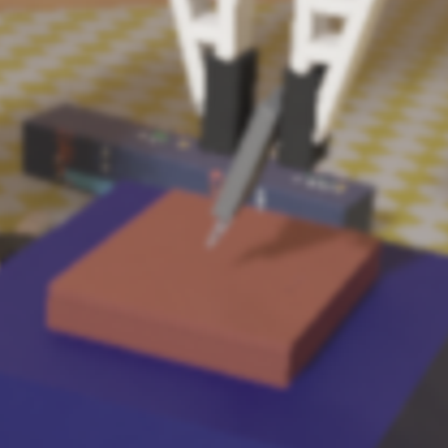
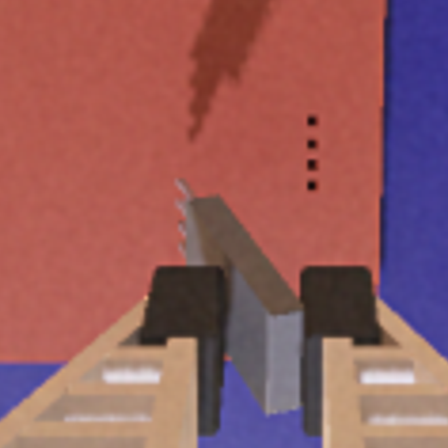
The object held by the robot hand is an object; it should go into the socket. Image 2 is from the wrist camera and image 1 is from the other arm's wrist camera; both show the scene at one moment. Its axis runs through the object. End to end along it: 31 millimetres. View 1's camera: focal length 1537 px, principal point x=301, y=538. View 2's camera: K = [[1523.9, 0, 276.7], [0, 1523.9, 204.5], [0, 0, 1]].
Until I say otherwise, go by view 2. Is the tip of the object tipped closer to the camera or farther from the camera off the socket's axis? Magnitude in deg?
closer, 9°
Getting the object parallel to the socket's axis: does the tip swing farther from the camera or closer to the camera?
farther
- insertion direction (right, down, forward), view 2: [-0.02, -0.33, 0.95]
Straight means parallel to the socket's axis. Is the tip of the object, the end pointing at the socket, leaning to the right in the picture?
No
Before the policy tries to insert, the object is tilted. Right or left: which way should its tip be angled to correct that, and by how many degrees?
Right, 20 degrees
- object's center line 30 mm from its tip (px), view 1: x=276, y=104
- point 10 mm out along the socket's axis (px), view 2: x=316, y=181
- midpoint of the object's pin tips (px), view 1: x=218, y=236
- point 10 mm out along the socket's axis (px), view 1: x=301, y=234
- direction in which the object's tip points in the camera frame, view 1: [-0.38, 0.62, 0.69]
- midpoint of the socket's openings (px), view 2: x=312, y=154
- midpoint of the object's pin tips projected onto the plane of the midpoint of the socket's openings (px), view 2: x=183, y=190
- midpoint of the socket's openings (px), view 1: x=295, y=284
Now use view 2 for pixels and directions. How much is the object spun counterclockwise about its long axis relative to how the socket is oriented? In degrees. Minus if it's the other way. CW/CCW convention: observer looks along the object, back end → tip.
0
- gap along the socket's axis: 7.7 mm
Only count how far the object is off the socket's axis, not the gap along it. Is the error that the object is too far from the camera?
Yes
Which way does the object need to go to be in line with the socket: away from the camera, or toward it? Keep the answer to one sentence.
It needs to go toward the camera.
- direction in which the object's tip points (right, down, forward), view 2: [-0.36, -0.44, 0.82]
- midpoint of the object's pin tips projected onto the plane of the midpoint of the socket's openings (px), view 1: x=214, y=274
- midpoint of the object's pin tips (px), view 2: x=180, y=212
